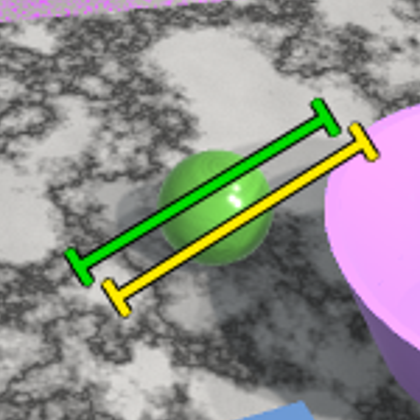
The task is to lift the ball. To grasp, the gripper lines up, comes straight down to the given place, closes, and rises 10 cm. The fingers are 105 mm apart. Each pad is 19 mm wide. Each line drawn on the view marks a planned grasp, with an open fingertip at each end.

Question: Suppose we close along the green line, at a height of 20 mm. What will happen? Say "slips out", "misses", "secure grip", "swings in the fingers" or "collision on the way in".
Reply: secure grip
